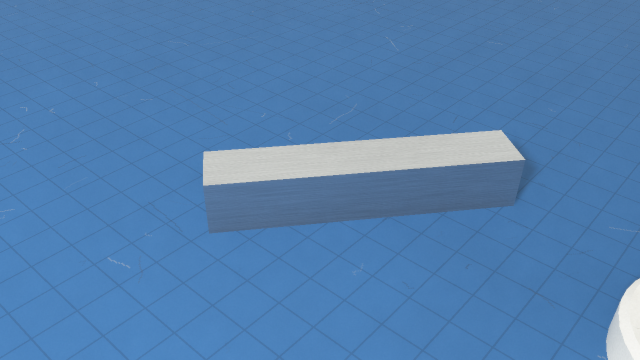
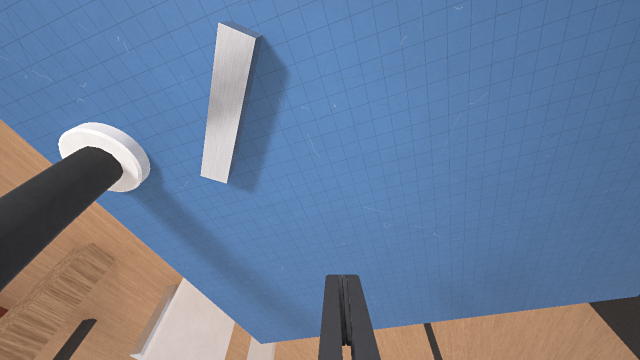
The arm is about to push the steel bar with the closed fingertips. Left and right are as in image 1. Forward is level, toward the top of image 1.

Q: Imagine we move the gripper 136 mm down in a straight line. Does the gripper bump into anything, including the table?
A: No.
